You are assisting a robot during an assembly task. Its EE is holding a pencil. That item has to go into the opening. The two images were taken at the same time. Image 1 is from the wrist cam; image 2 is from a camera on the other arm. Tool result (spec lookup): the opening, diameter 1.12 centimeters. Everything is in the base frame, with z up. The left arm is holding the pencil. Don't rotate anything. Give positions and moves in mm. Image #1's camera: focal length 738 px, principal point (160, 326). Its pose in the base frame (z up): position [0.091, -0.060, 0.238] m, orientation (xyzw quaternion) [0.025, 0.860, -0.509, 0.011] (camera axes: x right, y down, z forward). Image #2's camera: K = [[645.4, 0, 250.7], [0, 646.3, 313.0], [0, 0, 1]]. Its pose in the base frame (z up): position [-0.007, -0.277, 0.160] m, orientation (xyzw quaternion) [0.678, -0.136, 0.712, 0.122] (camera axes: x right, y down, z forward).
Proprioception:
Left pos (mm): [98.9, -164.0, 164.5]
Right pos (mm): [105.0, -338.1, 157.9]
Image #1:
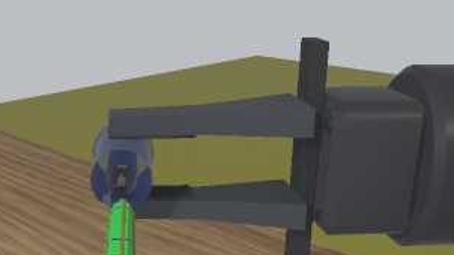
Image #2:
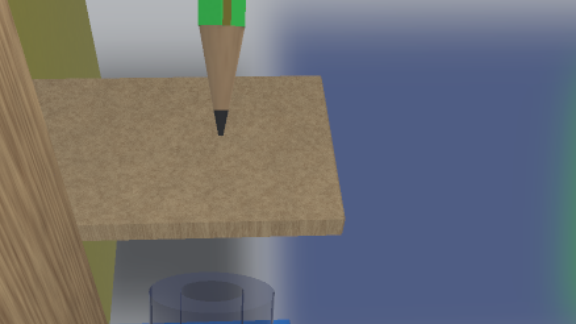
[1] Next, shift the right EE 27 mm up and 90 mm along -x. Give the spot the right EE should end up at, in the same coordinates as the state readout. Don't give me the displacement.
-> [15.0, -338.1, 184.9]
